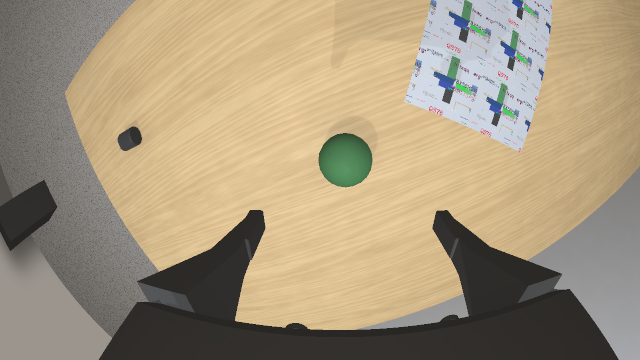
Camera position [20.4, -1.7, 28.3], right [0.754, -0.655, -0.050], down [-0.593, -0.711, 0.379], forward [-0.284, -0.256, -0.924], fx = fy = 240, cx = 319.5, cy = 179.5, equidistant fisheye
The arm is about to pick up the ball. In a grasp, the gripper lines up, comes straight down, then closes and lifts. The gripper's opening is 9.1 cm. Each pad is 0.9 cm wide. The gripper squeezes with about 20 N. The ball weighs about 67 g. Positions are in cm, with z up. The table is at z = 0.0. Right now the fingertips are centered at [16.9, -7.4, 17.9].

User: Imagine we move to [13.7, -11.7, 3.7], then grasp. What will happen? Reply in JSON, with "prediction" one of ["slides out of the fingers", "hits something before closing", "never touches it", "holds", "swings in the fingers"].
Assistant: {"prediction": "never touches it"}

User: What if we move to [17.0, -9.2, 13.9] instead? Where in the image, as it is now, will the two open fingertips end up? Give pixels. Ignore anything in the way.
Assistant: [298, 206] and [426, 206]

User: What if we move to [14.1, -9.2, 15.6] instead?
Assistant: [265, 242] and [399, 243]

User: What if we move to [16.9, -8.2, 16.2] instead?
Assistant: [281, 214] and [430, 214]

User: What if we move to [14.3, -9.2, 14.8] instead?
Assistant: [270, 233] and [400, 234]
